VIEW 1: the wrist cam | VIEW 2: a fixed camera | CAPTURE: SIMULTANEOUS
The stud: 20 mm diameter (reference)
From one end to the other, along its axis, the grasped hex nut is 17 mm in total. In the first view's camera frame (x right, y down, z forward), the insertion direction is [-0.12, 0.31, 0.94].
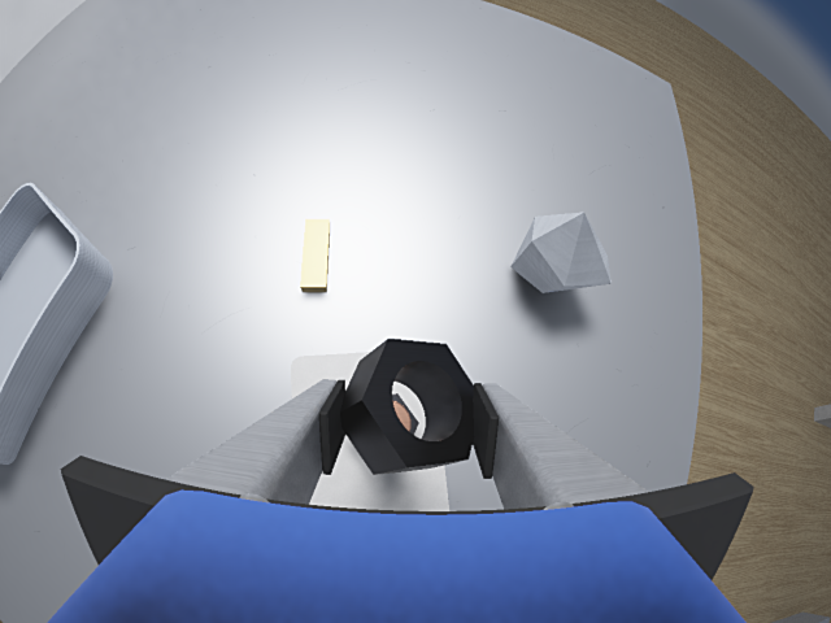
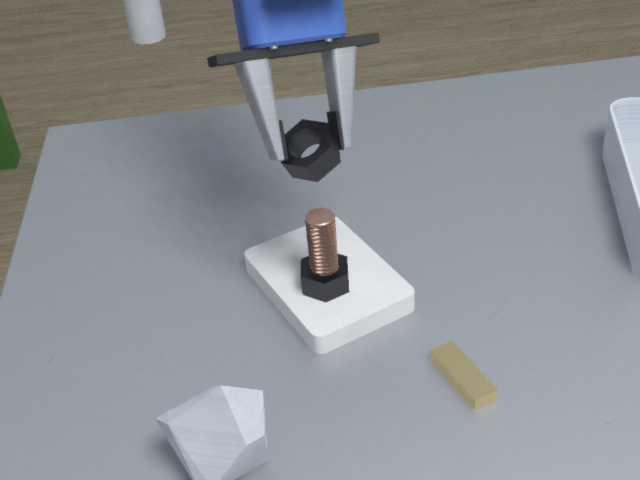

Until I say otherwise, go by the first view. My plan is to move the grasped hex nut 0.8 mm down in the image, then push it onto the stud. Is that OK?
Not yet. Tilt the grasped hex nut's rear end 26.1° left and 11.0° down in the image, pivoting on its leading end. Then make that move, and slide it straight on.
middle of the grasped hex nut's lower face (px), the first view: (394, 416)
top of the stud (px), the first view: (387, 423)
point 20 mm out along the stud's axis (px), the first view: (390, 421)
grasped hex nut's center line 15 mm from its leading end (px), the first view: (424, 402)
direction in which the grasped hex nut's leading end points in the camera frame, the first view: [-0.54, 0.44, 0.72]
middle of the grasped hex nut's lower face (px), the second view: (315, 158)
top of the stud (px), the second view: (319, 215)
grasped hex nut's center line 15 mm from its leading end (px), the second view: (305, 144)
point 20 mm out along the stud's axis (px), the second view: (317, 190)
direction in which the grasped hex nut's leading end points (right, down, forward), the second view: [0.38, 0.46, 0.80]
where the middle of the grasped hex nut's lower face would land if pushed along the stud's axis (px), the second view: (320, 216)
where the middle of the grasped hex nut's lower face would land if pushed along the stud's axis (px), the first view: (386, 421)
